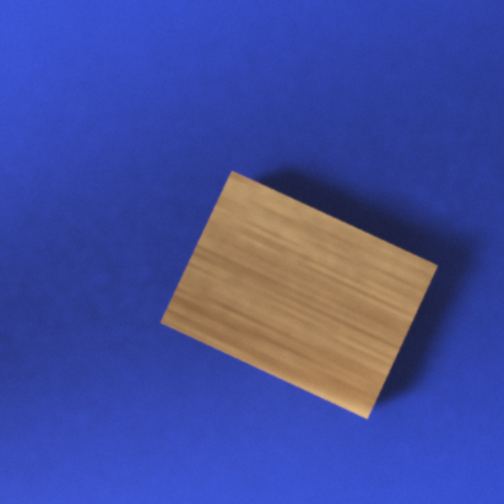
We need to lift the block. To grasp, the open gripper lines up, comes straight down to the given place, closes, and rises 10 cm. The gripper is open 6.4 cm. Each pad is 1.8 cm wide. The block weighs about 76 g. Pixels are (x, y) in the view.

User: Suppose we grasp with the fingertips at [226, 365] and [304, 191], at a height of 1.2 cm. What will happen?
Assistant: It's held firmly, and lifts cleanly.
